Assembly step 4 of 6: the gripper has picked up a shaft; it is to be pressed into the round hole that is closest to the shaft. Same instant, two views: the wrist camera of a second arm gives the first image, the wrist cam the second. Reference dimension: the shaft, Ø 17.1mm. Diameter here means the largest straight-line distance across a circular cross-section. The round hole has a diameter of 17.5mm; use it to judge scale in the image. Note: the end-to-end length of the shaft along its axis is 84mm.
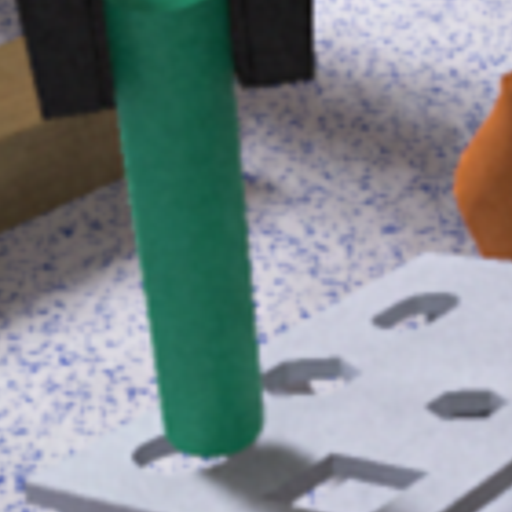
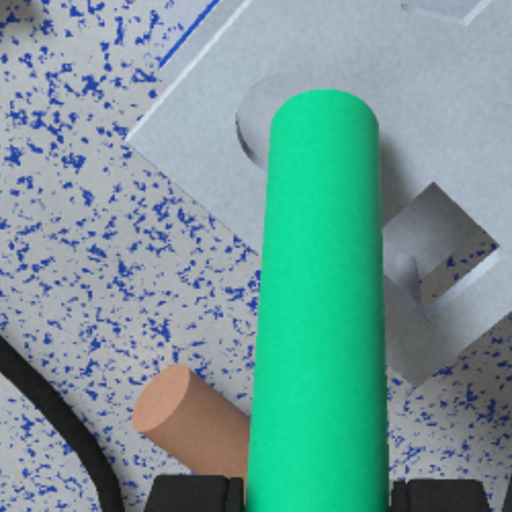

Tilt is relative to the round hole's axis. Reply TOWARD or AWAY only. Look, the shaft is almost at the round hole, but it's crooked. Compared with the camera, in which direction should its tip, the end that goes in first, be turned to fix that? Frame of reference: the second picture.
AWAY
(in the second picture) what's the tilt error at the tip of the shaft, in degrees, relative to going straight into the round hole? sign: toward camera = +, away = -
+21°
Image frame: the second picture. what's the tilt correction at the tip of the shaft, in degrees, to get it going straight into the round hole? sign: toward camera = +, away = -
-21°
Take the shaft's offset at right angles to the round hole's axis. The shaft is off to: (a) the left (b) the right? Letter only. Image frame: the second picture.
b
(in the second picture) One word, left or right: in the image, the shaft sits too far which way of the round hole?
right
